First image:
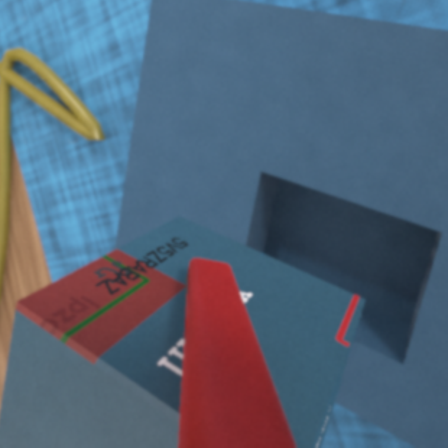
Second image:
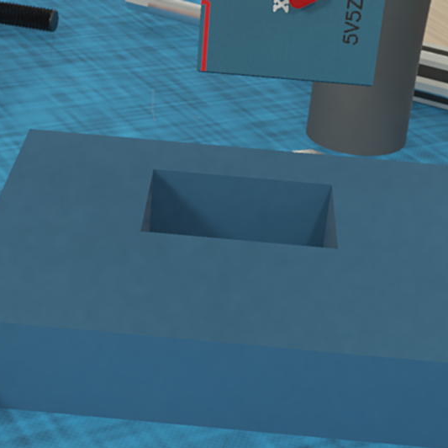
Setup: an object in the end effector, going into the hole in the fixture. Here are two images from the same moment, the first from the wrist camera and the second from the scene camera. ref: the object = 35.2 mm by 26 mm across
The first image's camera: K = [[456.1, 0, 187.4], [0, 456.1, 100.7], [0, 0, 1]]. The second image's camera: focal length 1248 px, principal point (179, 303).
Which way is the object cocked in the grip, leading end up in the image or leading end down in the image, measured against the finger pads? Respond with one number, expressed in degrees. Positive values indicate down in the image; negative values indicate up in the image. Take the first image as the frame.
0
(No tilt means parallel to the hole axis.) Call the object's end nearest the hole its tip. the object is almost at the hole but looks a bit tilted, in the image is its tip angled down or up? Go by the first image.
its tip is angled down.
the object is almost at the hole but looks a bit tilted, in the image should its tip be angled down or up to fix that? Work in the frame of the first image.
its tip should be angled up.
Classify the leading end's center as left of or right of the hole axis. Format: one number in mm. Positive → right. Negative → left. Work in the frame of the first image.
-5.7
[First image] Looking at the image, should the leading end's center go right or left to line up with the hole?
Right
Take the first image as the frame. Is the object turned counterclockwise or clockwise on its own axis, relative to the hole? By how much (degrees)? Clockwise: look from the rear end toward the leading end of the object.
1° clockwise
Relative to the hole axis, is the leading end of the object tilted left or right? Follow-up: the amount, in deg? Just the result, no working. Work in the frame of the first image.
1° left
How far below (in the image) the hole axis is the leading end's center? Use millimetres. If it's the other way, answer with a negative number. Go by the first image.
-2.4
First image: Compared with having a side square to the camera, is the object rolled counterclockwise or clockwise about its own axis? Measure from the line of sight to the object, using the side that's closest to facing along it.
Counterclockwise
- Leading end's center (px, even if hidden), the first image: (247, 317)
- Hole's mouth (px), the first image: (327, 261)
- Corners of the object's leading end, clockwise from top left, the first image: (182, 218), (361, 299), (322, 430), (158, 331)
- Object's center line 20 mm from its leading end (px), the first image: (194, 381)
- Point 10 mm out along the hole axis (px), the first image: (316, 278)
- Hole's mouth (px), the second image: (240, 206)
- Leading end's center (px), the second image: (285, 57)
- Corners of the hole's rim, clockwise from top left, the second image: (153, 169), (331, 184), (338, 248), (140, 231)
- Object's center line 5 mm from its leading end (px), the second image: (287, 33)
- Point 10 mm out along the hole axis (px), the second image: (244, 165)
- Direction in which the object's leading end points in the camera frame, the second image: [-0.05, 0.85, 0.53]
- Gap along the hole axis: 35.8 mm
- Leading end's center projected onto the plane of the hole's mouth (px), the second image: (267, 211)
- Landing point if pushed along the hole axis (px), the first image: (304, 247)
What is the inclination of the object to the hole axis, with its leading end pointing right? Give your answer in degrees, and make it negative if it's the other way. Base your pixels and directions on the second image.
0
